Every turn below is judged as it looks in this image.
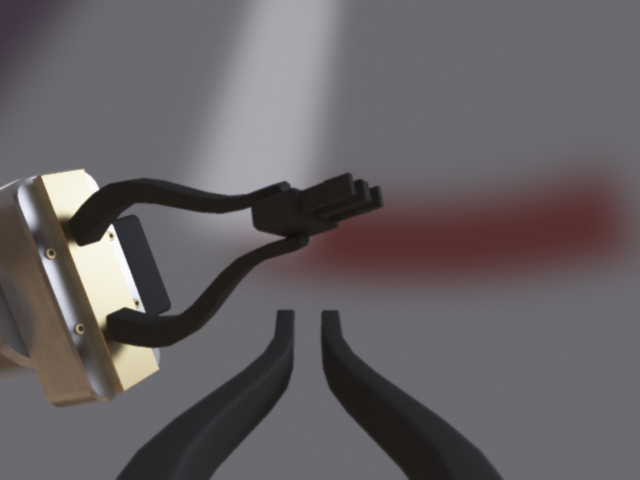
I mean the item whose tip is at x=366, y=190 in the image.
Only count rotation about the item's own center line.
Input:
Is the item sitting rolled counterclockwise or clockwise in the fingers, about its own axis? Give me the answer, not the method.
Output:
Clockwise
